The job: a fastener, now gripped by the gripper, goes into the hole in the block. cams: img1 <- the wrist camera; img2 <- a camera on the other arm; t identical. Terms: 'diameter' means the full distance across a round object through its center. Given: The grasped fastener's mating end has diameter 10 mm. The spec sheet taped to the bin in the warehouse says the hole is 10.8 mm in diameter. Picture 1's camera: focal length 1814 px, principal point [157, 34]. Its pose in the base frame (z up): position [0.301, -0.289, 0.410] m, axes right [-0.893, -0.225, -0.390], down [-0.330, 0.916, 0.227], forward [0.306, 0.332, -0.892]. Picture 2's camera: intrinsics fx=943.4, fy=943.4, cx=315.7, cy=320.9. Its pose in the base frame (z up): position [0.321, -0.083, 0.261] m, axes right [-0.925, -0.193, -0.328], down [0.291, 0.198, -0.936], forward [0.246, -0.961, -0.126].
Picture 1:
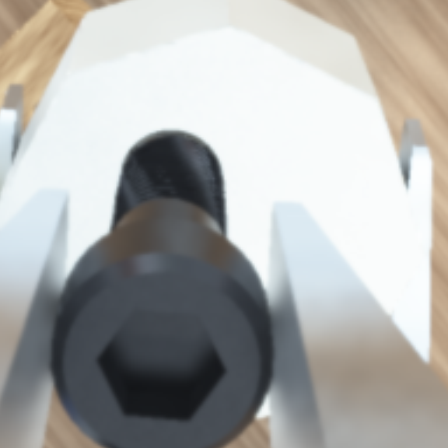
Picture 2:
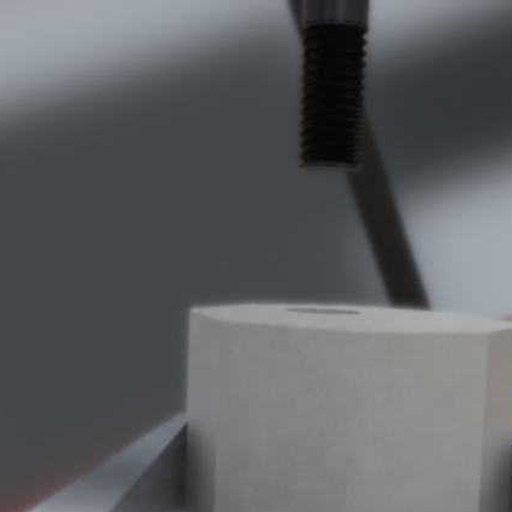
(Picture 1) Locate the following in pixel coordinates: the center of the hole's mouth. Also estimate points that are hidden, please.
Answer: [171, 179]
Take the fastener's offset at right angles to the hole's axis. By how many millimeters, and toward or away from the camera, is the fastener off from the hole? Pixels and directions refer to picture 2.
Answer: 5.7 mm away from the camera.
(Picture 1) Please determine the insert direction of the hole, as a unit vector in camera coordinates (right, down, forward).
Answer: [0.02, -0.21, 0.98]
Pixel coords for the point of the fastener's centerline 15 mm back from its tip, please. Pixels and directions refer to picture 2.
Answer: [334, 65]
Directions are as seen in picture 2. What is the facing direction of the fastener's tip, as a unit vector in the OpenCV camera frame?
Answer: [-0.04, 1.00, 0.08]
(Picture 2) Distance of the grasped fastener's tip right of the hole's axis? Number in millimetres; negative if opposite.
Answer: 0.0
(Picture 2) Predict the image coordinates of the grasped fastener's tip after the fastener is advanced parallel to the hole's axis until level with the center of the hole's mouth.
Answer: [323, 308]
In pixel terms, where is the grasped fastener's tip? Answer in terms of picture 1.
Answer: [171, 184]
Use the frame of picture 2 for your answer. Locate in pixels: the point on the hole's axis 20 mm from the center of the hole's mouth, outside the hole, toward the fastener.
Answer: [329, 169]
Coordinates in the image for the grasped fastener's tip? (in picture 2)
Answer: [329, 169]
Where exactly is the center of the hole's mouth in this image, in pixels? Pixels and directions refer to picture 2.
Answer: [323, 311]
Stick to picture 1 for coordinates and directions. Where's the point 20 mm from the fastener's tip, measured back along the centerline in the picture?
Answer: [167, 255]
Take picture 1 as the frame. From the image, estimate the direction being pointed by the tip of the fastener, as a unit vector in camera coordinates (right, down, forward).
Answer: [0.02, -0.21, 0.98]
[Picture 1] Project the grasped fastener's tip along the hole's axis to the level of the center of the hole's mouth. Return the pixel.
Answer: [174, 126]
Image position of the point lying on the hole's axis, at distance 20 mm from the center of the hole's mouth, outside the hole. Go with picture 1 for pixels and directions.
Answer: [168, 241]
